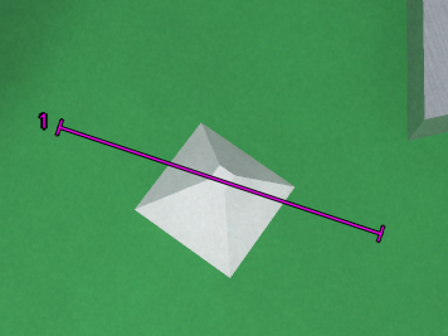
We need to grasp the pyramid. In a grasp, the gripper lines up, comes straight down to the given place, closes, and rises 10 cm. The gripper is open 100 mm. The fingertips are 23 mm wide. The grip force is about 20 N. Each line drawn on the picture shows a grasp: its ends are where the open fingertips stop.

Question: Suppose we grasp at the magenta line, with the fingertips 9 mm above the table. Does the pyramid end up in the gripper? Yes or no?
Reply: No
